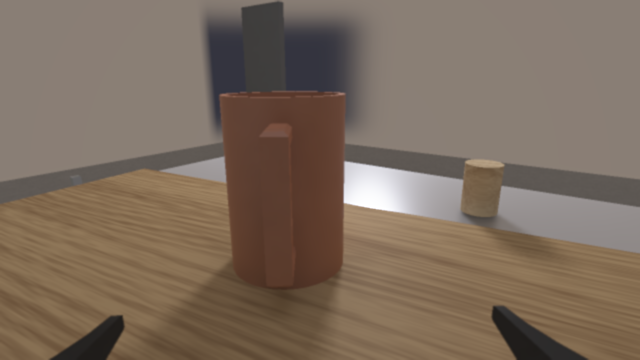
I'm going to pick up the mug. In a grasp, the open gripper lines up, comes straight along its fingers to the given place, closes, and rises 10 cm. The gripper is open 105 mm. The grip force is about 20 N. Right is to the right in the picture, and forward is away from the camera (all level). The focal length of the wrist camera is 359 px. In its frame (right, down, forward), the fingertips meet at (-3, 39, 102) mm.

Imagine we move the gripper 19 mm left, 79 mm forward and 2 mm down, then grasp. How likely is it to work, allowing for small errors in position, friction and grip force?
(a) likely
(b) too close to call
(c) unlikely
a
